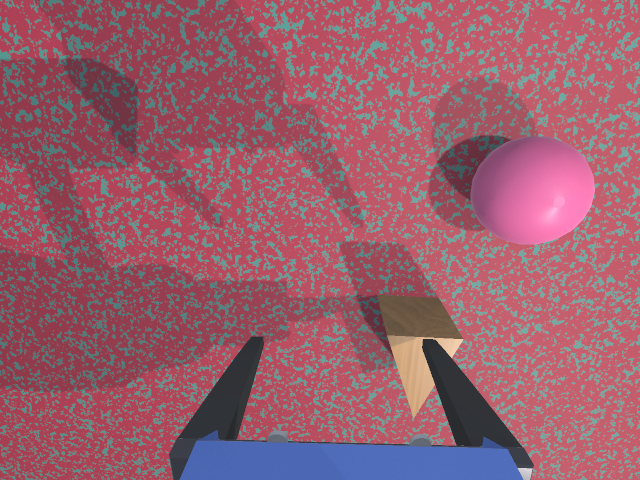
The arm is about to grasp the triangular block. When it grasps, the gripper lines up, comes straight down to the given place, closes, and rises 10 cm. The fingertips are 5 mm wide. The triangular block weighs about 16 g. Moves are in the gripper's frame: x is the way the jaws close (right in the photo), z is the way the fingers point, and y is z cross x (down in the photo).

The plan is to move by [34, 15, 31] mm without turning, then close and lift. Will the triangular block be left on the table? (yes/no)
no
